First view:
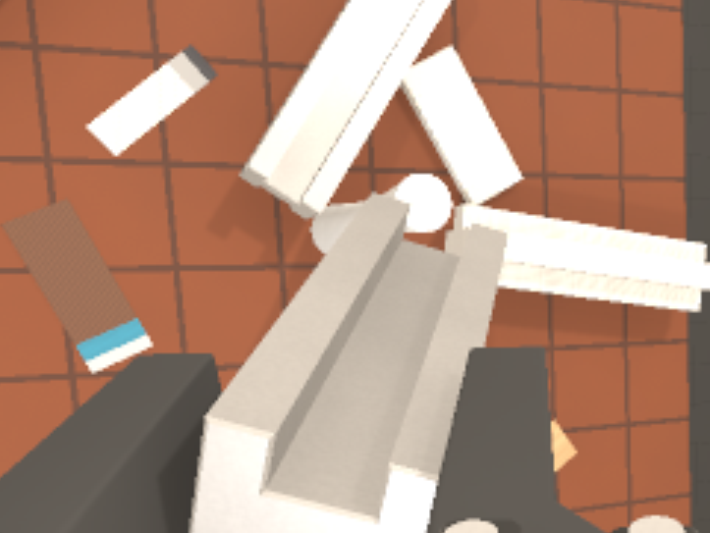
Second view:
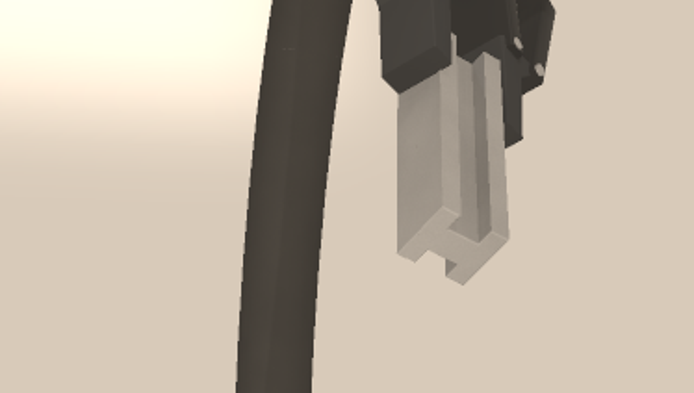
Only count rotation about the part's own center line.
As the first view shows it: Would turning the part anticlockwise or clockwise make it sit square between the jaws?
Anticlockwise

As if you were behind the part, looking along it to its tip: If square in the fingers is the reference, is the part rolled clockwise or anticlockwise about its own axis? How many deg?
Clockwise, 19°

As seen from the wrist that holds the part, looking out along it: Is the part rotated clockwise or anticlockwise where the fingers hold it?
Clockwise
